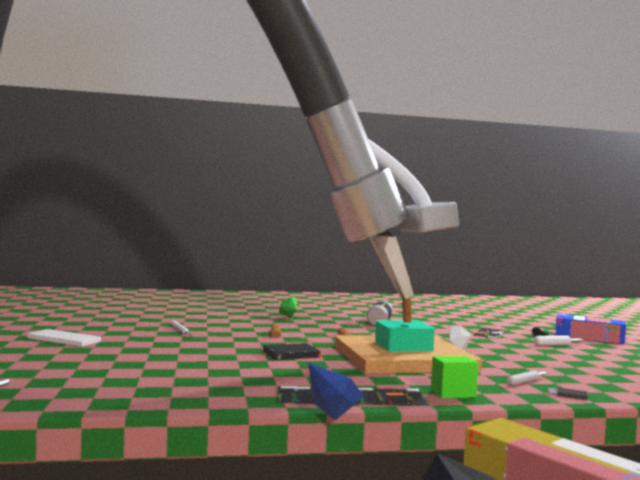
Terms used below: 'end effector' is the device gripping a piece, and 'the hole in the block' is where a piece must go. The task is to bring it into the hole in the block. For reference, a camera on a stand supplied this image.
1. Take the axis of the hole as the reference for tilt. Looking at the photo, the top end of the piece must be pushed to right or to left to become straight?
right
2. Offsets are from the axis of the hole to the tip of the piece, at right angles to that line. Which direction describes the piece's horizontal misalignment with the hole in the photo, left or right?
Right
